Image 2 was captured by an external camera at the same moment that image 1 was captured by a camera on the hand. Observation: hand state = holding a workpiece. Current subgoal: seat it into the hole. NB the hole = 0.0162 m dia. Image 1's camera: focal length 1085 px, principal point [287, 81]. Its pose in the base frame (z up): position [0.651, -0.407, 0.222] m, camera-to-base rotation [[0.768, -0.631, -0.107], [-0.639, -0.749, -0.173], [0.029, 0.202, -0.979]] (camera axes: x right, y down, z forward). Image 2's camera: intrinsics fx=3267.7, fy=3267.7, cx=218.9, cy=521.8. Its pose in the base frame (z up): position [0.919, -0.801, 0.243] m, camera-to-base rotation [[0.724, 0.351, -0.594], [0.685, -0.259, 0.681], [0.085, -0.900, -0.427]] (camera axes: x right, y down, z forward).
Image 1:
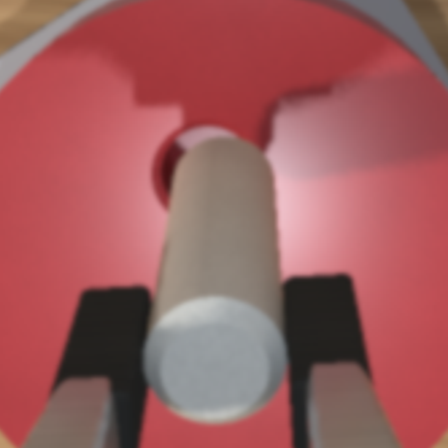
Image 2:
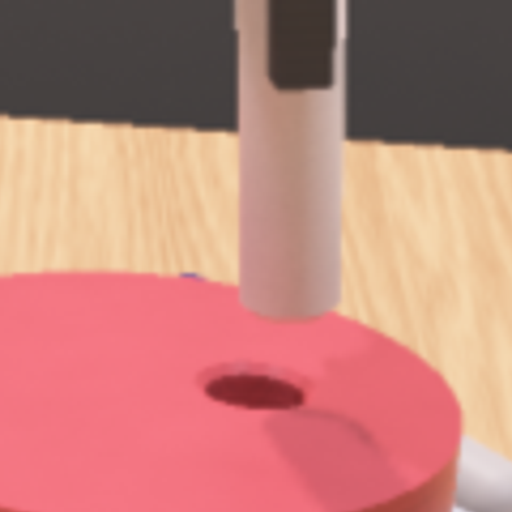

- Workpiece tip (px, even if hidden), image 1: [225, 179]
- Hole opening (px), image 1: [207, 175]
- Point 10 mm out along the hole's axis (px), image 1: [204, 192]
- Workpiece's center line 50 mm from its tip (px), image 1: [216, 344]
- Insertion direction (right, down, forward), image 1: [-0.03, -0.20, 0.98]
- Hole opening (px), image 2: [255, 385]
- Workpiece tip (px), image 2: [289, 310]
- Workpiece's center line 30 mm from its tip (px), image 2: [290, 125]
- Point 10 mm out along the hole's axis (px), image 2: [261, 326]
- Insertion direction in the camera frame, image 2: [-0.09, 0.90, 0.43]
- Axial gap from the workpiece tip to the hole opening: 14.2 mm
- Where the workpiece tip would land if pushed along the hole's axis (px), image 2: [281, 394]
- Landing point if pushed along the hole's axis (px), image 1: [227, 154]
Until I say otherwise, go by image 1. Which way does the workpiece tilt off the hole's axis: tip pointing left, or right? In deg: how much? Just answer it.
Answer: Left, 1.1 degrees
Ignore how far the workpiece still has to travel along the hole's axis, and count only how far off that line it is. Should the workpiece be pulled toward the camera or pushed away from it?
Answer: pushed
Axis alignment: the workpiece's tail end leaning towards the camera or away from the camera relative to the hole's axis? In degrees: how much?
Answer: Away, 5.1 degrees
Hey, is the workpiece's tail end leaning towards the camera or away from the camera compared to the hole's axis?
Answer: Away
